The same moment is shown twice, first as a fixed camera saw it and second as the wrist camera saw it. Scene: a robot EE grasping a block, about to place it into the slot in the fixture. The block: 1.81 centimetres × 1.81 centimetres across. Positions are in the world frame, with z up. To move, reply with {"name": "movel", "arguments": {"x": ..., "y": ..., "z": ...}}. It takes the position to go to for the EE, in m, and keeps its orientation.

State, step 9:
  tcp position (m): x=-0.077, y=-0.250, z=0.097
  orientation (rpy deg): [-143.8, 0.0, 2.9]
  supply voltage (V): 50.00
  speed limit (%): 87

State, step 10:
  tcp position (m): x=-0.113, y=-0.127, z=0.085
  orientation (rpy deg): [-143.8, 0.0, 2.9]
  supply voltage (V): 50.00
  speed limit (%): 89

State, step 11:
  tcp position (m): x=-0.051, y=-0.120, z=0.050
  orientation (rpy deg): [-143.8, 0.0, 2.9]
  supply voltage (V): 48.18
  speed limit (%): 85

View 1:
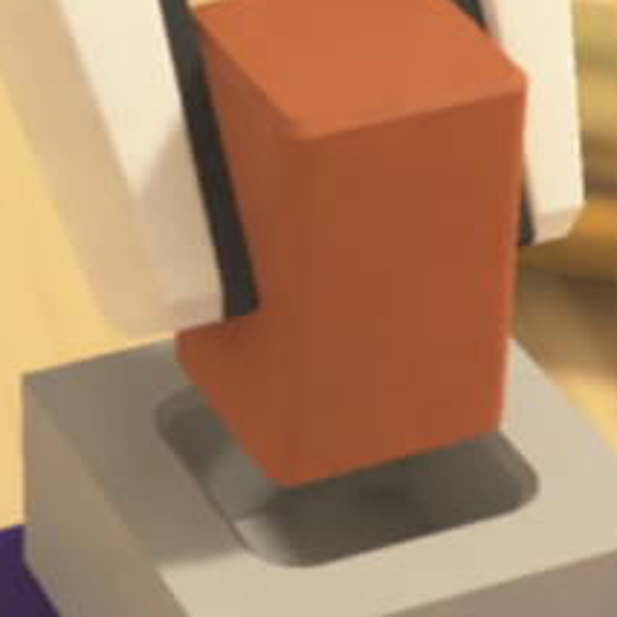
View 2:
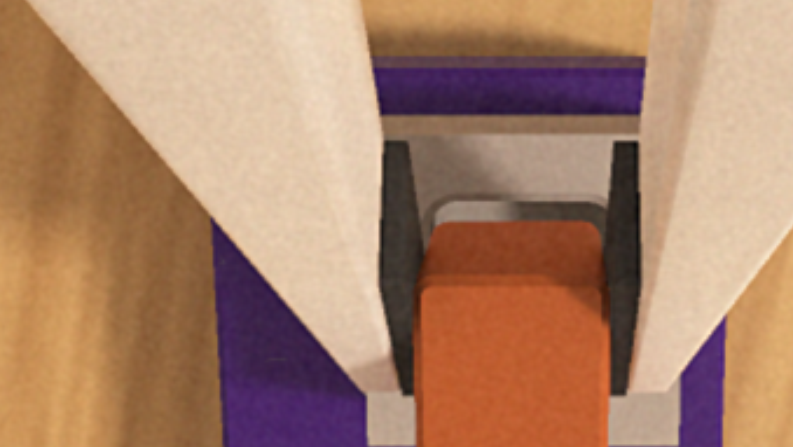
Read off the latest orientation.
[-143.8, 0.0, 2.9]
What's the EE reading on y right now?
-0.120 m
